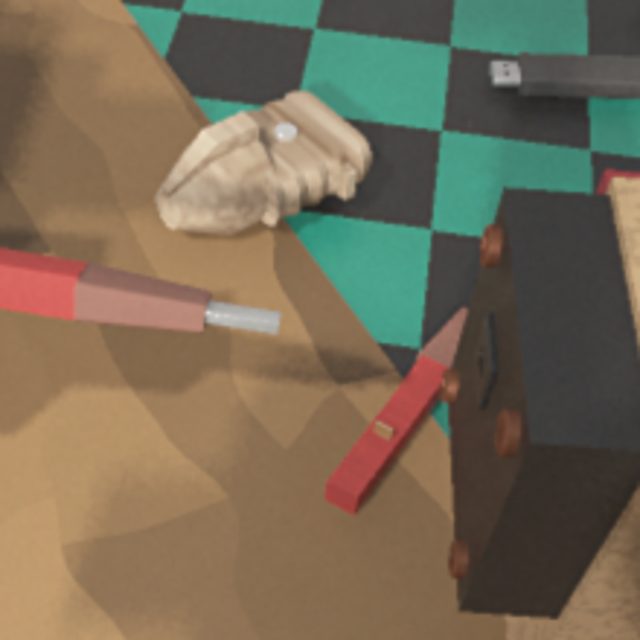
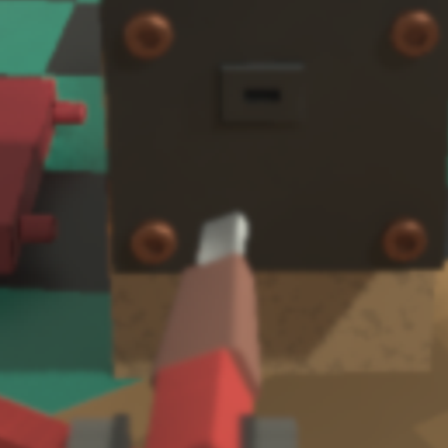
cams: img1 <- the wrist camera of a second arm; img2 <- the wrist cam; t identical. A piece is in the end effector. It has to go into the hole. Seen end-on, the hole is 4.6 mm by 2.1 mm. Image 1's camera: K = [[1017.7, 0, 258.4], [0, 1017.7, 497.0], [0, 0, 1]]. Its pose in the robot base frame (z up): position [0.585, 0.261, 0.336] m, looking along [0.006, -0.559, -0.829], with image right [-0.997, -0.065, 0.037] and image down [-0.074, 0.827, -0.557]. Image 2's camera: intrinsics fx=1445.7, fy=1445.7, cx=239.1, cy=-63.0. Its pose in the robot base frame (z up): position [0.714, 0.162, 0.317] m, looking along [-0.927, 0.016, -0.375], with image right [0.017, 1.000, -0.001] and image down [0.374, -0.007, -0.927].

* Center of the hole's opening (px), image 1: (480, 361)
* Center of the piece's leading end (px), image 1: (279, 323)
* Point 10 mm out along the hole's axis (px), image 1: (406, 356)
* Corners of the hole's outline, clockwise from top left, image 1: (481, 343), (483, 369), (480, 379), (478, 354)
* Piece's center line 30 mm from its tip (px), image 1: (64, 288)
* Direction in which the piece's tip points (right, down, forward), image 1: [0.99, 0.16, 0.00]
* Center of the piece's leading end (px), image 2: (224, 225)
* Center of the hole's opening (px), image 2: (261, 95)
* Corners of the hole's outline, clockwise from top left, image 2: (243, 87), (280, 87), (280, 103), (243, 103)
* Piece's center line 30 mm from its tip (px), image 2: (202, 405)
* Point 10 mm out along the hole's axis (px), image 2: (264, 136)
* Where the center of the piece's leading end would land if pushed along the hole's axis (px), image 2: (222, 99)
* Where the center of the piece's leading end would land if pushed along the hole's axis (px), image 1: (478, 338)
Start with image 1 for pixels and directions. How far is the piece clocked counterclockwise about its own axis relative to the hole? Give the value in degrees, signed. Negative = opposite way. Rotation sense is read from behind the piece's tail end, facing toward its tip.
24
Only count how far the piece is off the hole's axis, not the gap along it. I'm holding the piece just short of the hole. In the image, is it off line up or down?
up
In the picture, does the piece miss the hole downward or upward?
It misses upward in the picture.
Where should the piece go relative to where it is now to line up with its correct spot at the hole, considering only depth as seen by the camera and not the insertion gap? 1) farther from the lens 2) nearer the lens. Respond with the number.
2
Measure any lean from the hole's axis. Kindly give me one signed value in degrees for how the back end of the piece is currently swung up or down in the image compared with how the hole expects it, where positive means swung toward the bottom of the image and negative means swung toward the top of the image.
-5°
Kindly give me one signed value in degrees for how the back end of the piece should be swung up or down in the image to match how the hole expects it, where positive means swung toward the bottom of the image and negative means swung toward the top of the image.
+5°
